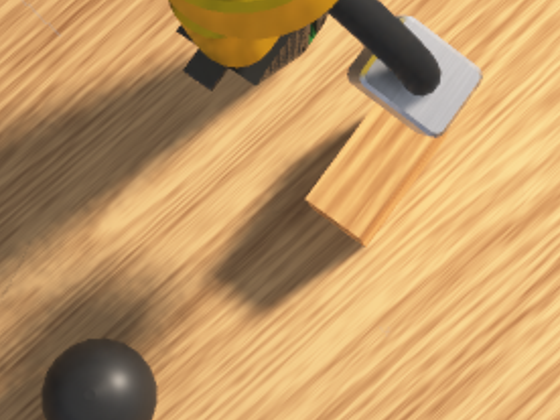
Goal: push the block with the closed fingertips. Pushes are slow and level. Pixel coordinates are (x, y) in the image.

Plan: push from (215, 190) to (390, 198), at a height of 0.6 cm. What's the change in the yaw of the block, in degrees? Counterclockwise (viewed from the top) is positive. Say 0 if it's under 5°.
34
